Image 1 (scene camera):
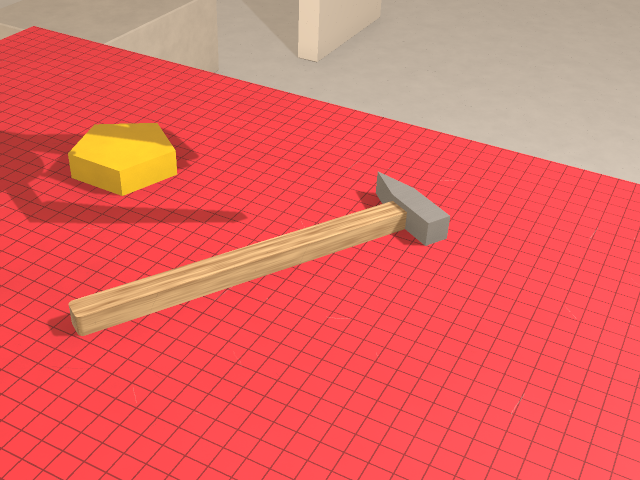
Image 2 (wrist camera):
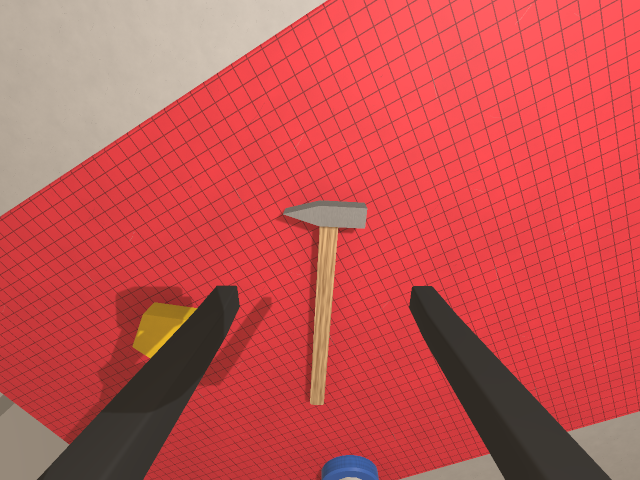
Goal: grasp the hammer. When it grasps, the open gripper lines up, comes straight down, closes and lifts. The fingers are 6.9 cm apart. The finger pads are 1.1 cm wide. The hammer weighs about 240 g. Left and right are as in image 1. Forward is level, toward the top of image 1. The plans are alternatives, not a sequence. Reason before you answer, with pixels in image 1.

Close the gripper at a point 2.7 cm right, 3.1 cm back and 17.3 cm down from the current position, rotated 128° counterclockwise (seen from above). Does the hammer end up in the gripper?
Open fingertips: (455, 246) and (470, 199)
Their height above the table: 1.0 cm
Way in: clear.
Between the pads: nothing. They close 0.4 cm to the side of it.
Answer: No

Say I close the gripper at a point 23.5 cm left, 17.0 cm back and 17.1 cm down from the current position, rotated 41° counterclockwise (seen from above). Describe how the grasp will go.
Open fingertips: (16, 322) and (120, 343)
Their height above the table: 1.2 cm
Way in: clear.
Between the pads: nothing. They close 0.6 cm to the side of it.
Answer: The fingers miss it, and close on air.

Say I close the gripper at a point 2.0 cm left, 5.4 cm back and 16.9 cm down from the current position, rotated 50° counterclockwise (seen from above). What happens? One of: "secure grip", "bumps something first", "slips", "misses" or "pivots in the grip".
Open fingertips: (357, 230) and (451, 237)
Their height above the table: 1.3 cm
Way in: a finger hits the hammer at (345, 224).
Answer: bumps something first

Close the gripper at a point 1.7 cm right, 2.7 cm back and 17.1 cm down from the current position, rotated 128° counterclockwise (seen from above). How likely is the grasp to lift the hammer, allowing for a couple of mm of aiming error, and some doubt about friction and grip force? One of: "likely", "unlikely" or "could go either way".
Open fingertips: (441, 241) and (457, 194)
Their height above the table: 1.1 cm
Way in: clear.
The fingers overlap it by 0.9 cm from their tips.
They only catch its edge, so the first finger pushes it aside.
Answer: unlikely
